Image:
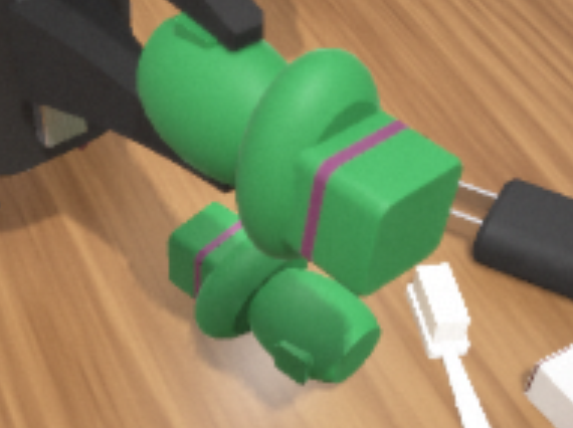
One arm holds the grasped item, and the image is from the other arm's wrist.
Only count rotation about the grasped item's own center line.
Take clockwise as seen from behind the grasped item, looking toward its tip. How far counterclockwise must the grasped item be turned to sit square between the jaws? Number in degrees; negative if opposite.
-5.5
